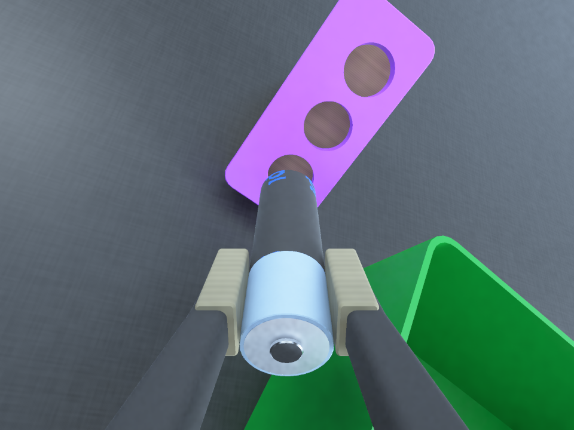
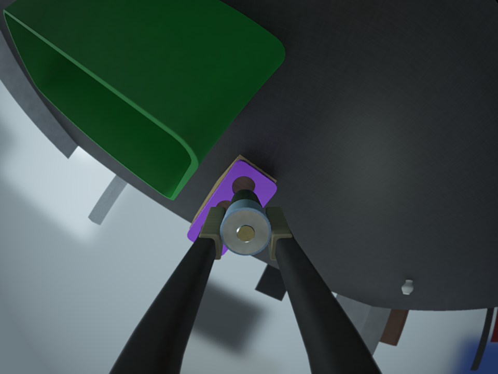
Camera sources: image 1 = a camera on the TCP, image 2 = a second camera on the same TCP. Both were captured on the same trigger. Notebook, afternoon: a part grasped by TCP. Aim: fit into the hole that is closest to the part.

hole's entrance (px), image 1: [290, 177]
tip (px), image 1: [287, 194]
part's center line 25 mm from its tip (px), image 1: [287, 231]
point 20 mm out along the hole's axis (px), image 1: [290, 188]
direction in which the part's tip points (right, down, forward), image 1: [0.01, -0.53, 0.85]
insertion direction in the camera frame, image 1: [0.00, -0.33, 0.95]
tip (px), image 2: [245, 202]
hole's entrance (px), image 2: [243, 187]
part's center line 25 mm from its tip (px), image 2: [245, 209]
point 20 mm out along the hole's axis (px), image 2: [243, 195]
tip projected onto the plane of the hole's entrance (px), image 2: [245, 188]
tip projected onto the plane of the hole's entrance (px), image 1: [287, 175]

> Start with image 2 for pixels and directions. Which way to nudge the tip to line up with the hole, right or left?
left

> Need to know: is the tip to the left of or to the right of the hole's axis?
right

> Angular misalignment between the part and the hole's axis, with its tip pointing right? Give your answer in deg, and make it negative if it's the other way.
0

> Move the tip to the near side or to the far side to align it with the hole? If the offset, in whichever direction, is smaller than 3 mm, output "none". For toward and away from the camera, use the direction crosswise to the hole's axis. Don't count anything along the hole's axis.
none

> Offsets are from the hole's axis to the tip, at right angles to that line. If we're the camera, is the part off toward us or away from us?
away from us

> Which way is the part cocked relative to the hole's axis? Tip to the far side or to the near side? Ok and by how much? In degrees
13 degrees to the far side

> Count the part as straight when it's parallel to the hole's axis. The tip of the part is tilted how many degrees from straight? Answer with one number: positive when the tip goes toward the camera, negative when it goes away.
-13°
